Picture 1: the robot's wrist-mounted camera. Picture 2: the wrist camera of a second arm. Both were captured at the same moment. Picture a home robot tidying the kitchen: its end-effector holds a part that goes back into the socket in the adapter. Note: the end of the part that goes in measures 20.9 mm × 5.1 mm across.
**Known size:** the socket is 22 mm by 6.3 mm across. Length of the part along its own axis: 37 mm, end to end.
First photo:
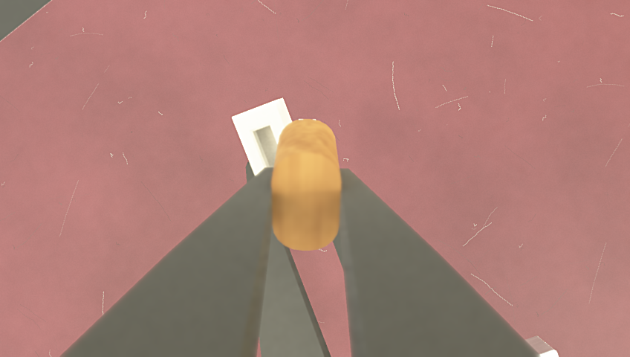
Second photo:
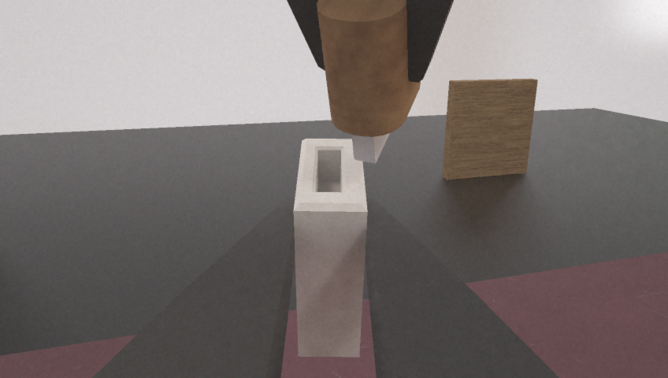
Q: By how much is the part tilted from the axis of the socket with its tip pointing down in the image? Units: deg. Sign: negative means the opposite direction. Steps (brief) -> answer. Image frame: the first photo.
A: Tip at (306, 149)
30 mm back along its center line: (306, 192)
If it were straight, that would be at (308, 163)
The difference has a component of 29.5 px down in the image
At about 3.84 px/mm, that's 29.5 / 3.84 = 7.7 mm
Its rear end leans asin(7.7 / 30) = 15° that way, so its tip points up in the image
Answer: -15

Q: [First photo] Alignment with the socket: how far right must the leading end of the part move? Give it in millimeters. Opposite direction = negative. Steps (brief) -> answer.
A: Tip at (306, 149), socket at (273, 159)
Gap along the axis ≈ 9.2 mm
Pushed straight in, it lands at (306, 146)
Its miss has a component of 33.3 px right
Scale that way ≈ 3.0 px/mm
Offset = 33.3 / 3.0 = 11.1 mm
Answer: -11.1

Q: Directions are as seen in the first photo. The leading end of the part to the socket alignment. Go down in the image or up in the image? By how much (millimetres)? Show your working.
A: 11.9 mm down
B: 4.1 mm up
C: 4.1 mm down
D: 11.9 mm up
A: Tip at (306, 149), socket at (273, 159)
Gap along the axis ≈ 9.2 mm
Pushed straight in, it lands at (306, 146)
Its miss has a component of 12.3 px up in the image
Scale that way ≈ 2.99 px/mm
Offset = 12.3 / 2.99 = 4.1 mm
Answer: C

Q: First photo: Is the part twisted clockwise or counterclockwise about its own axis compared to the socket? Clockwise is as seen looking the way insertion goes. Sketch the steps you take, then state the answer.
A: Across its tip, its midline runs from (299, 149) to (314, 150)
Matched to the socket, that would run from (299, 152) to (314, 147)
So it's rolled about 21° clockwise
Answer: clockwise
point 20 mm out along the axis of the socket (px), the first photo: (269, 168)
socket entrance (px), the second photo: (329, 167)
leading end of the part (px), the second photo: (378, 135)
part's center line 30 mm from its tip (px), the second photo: (372, 19)
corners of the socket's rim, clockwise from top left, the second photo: (317, 147), (341, 147), (342, 190), (315, 190)
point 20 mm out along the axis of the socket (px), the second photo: (329, 91)
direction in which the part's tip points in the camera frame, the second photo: [0.10, 0.70, 0.70]
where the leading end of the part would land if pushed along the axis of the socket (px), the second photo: (376, 168)

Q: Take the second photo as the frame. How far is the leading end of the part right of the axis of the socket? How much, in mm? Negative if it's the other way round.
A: 11.8

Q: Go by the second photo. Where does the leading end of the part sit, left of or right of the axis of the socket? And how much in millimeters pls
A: right, 11.8 mm
